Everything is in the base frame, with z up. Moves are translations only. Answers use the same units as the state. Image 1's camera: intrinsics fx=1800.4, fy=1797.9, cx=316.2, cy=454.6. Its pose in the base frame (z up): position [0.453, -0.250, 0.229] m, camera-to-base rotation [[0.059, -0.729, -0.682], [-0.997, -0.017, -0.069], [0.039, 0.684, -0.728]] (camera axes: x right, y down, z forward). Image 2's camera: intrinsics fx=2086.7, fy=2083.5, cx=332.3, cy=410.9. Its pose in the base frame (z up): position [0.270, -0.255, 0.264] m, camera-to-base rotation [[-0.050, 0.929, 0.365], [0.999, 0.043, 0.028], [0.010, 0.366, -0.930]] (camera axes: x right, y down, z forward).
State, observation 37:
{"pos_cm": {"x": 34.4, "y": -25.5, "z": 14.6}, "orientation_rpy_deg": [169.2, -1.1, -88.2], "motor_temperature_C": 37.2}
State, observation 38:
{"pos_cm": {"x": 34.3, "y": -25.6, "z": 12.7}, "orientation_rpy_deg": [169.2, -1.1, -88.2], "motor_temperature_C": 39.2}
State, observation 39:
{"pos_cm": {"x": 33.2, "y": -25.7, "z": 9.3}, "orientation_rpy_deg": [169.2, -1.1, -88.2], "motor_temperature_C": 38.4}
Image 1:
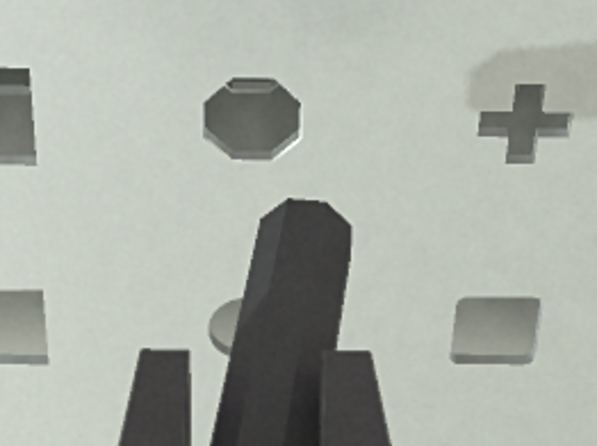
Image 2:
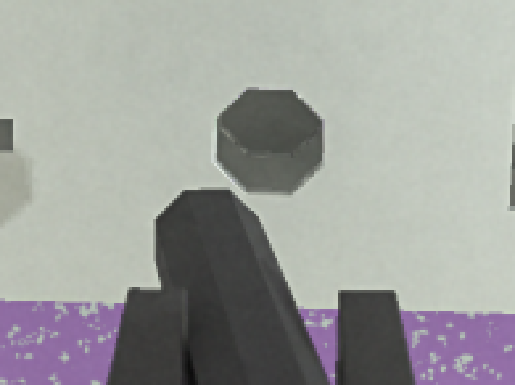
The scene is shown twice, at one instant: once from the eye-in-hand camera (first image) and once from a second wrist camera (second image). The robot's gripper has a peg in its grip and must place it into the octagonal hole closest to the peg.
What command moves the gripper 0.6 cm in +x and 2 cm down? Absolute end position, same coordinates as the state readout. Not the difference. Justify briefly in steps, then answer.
Now at {"x": 33.2, "y": -25.7, "z": 9.3}
Move by {"x": 0.6, "y": 0.0, "z": -2.0}
x: 33.2 + 0.6 = 33.8
y: -25.7 + 0.0 = -25.7
z: 9.3 - 2.0 = 7.3
Answer: {"x": 33.8, "y": -25.7, "z": 7.3}
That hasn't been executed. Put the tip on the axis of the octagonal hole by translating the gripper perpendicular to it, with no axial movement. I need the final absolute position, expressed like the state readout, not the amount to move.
{"x": 32.9, "y": -25.1, "z": 9.3}
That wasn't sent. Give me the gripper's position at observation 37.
{"x": 34.4, "y": -25.5, "z": 14.6}
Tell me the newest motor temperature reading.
38.4 C
